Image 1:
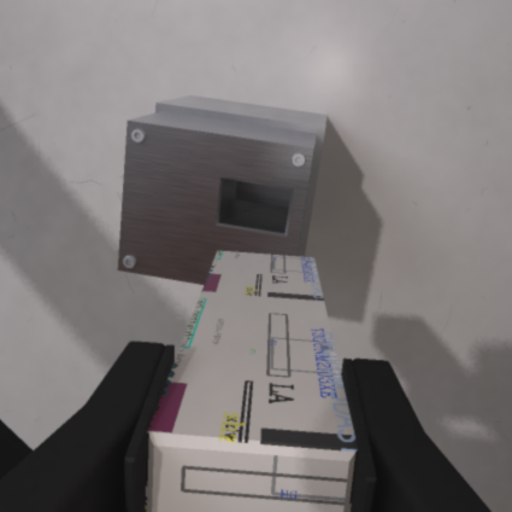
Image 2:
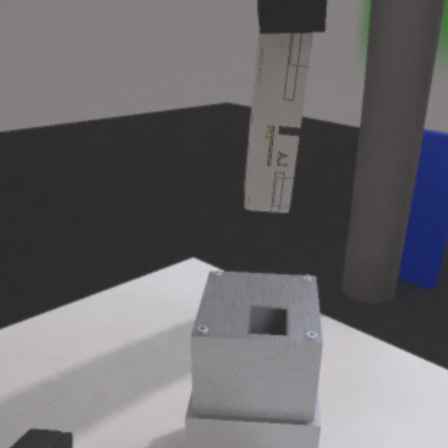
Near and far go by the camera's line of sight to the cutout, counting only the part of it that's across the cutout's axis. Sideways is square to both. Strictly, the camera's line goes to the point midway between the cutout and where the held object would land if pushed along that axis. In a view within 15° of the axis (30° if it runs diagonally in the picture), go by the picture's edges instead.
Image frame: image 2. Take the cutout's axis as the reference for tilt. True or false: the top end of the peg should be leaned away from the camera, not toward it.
True

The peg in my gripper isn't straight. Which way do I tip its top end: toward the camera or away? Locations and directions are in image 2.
Away from the camera.

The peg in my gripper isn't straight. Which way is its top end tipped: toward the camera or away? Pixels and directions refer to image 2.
Toward the camera.

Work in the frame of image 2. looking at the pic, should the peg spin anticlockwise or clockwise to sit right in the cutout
clockwise

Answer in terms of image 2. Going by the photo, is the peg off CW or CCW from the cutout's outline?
It's off 4° CCW.

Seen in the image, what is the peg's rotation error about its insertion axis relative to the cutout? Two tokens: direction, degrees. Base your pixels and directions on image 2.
anticlockwise 4

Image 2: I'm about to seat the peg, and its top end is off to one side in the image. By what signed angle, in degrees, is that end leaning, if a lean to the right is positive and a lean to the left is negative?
3°

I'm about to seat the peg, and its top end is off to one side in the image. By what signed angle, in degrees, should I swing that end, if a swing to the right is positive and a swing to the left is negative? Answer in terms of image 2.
-3°

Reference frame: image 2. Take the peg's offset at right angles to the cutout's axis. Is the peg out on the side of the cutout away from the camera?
No

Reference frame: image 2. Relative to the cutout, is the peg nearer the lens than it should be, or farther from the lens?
Nearer

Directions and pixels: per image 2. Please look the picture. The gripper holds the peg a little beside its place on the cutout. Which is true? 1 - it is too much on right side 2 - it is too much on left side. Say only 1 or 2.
2
